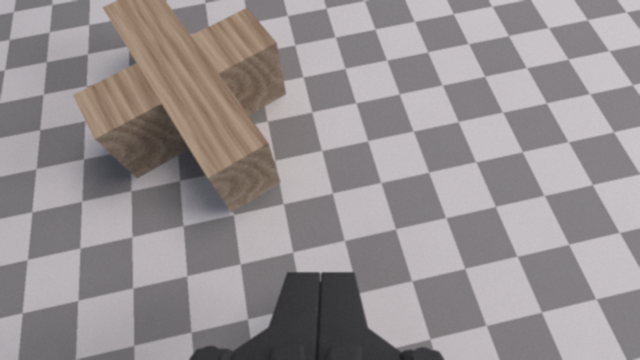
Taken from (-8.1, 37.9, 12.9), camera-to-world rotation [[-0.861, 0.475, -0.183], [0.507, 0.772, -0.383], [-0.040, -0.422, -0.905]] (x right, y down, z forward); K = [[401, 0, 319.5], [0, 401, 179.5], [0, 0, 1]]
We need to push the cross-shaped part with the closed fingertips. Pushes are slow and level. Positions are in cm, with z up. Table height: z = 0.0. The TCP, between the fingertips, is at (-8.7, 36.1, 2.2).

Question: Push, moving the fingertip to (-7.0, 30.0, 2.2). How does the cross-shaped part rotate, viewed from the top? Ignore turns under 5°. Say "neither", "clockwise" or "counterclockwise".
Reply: clockwise

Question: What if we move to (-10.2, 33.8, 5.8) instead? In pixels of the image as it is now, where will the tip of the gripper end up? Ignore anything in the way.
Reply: (320, 124)

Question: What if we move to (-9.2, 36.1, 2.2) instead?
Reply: (336, 279)
